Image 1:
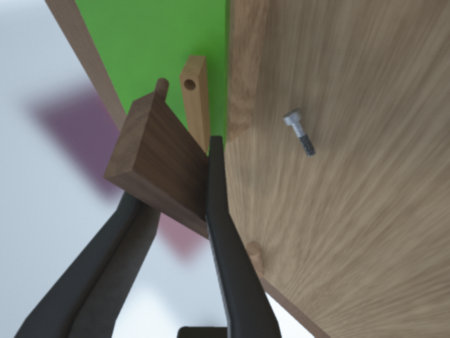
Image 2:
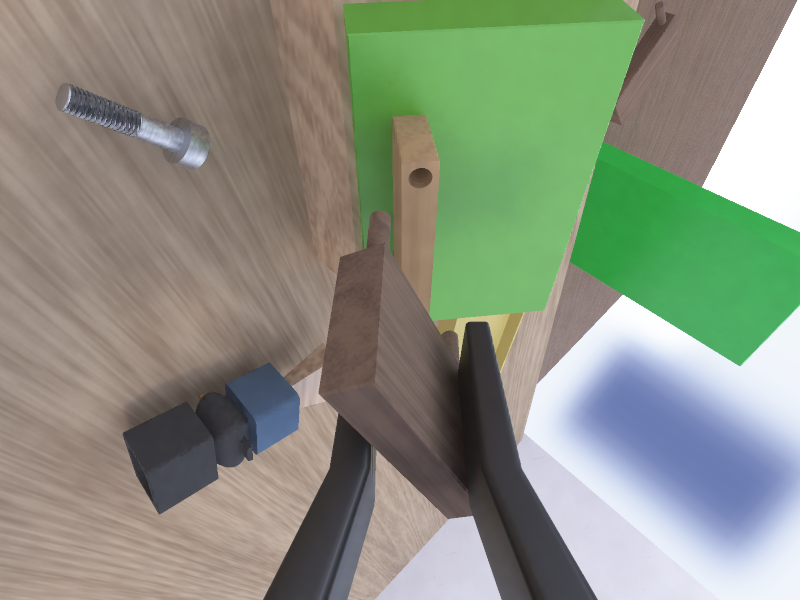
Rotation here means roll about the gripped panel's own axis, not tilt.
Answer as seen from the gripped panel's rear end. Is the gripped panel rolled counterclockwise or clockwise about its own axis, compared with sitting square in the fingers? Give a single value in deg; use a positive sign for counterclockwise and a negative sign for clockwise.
24
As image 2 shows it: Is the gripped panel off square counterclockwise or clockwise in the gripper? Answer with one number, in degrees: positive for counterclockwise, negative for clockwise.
24
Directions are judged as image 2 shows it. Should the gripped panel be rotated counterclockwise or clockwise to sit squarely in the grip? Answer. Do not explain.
clockwise
